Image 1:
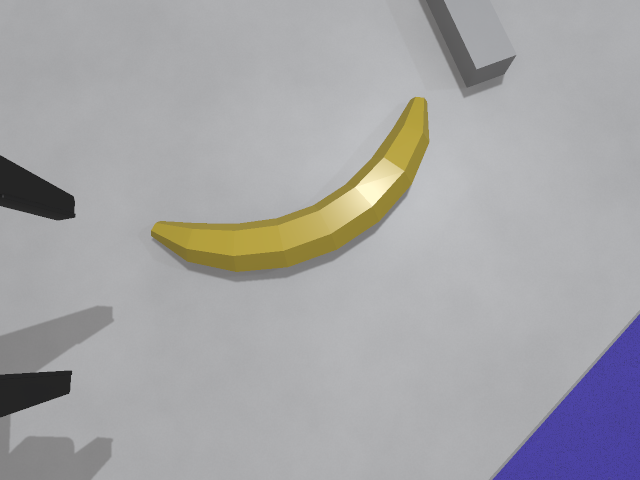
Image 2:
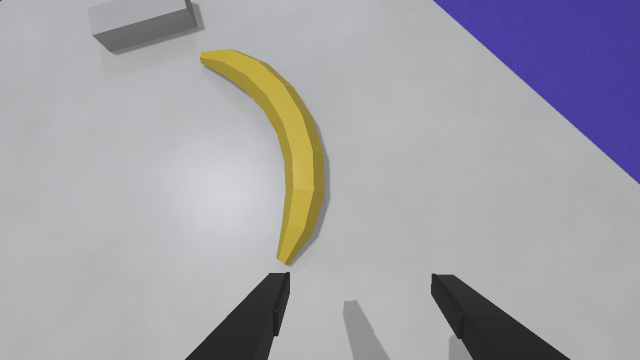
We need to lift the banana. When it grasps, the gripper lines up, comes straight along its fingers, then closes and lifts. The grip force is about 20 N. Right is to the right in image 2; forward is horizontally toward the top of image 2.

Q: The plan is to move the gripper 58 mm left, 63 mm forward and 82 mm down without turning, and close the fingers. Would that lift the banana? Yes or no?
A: No
